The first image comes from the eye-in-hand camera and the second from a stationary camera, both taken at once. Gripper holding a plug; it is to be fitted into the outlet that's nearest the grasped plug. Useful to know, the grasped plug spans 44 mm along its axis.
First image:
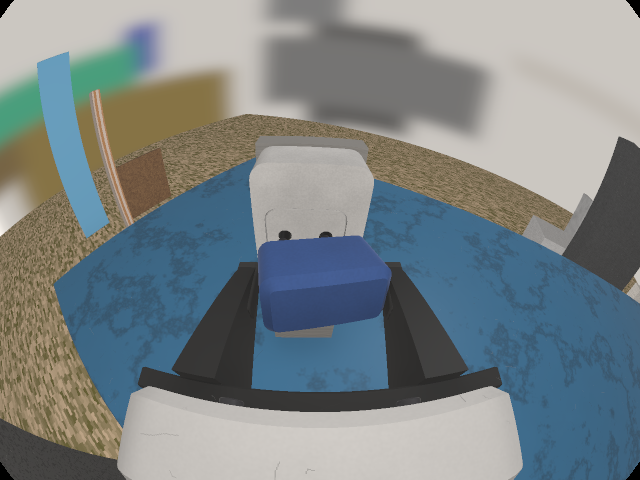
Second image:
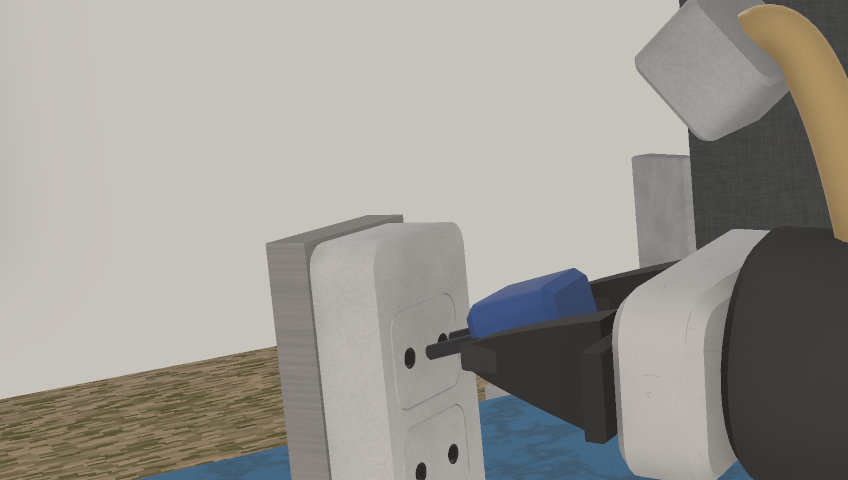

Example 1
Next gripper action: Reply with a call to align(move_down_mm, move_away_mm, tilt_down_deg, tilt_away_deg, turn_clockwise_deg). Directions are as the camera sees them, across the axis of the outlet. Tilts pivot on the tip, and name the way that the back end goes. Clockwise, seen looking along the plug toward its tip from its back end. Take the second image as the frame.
align(1.5, 1.2, 15, -7, 0)
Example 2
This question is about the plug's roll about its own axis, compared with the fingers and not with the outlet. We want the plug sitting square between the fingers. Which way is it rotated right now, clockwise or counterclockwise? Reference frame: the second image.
Right now it's rotated clockwise, by 2°.
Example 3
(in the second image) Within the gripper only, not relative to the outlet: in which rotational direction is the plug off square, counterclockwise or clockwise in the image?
Clockwise
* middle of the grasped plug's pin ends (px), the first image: (303, 240)
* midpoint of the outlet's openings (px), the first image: (305, 236)
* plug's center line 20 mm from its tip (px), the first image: (313, 263)
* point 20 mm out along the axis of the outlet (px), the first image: (305, 266)
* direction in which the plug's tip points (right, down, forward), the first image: [-0.23, -0.44, 0.87]
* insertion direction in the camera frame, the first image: [-0.05, -0.63, 0.77]
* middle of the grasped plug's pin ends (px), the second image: (439, 346)
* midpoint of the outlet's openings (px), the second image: (426, 350)
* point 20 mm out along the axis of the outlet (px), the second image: (485, 353)
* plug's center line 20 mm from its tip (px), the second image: (500, 330)
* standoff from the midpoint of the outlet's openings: 0.0052 m
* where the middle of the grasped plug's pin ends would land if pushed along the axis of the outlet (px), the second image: (424, 345)
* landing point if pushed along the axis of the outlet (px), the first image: (303, 233)
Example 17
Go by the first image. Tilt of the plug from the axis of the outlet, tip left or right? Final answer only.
left
